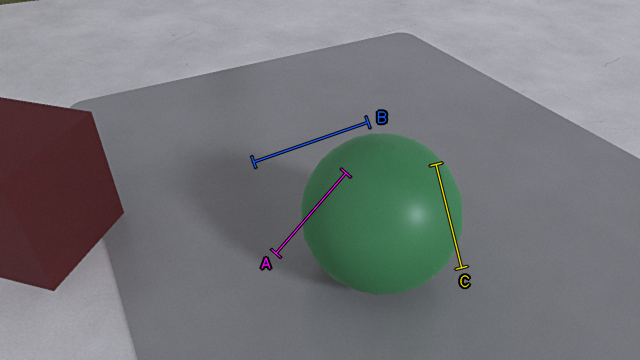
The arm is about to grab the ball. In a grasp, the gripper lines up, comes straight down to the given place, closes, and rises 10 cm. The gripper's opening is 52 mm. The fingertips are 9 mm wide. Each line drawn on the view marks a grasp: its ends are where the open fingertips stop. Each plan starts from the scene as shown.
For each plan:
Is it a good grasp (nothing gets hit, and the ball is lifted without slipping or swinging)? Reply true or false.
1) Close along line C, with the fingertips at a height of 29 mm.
false
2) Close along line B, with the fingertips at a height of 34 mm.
false
